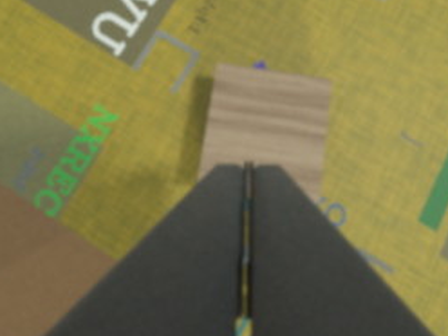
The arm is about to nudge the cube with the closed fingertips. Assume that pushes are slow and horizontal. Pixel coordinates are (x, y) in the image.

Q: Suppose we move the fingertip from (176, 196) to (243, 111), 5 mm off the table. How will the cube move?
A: It slides, and turns clockwise by about 25° (seen from above).
